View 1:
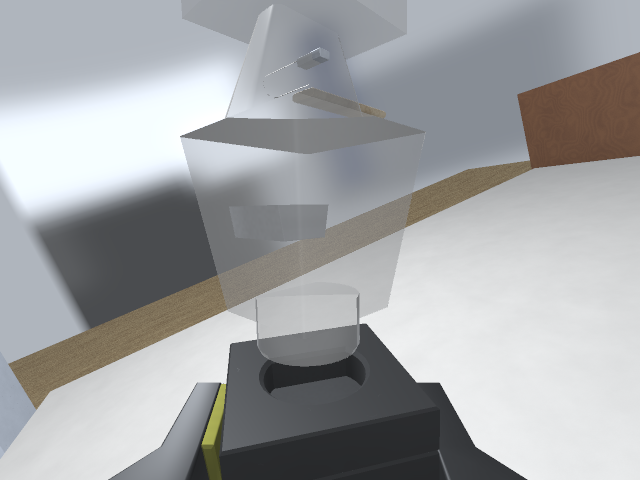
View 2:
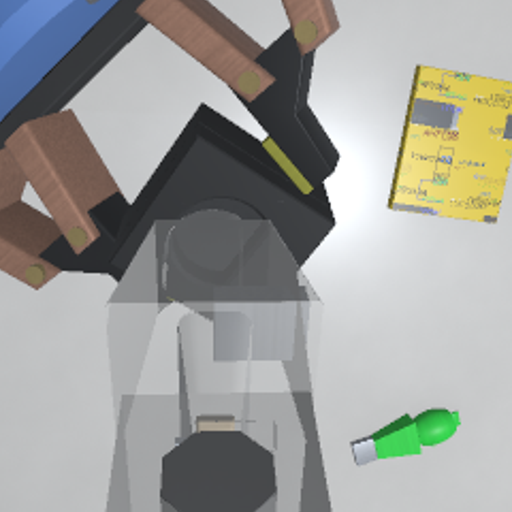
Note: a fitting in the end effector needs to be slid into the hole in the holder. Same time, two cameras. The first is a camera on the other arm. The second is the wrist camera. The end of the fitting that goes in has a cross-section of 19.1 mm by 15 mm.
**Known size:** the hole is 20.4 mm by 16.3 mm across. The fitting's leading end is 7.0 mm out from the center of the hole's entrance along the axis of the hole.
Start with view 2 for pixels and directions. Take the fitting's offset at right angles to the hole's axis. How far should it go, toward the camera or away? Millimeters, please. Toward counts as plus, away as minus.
-3 mm
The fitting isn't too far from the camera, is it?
No, it isn't.
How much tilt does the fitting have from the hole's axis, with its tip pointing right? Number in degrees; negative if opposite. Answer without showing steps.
-2
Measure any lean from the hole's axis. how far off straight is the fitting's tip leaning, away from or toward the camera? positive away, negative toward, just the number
-5°
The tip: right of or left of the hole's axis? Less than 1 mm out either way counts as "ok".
Left
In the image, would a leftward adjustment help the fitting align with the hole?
No
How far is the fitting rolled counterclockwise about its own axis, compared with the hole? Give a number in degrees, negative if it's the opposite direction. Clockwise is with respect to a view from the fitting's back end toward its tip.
33
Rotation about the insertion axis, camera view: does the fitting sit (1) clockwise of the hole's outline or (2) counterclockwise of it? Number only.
2
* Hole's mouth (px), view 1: [314, 368]
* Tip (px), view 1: [308, 344]
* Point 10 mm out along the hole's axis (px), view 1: [311, 322]
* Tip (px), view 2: [212, 248]
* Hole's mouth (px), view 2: [221, 244]
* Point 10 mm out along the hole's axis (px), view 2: [220, 267]
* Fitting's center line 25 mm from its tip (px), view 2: [213, 328]
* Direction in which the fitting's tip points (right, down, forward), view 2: [-0.06, -0.50, 0.86]
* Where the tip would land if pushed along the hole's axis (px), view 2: [213, 233]
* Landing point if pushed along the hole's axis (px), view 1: [311, 377]
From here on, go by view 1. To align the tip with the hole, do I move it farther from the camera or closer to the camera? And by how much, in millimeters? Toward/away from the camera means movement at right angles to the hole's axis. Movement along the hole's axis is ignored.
3 mm farther
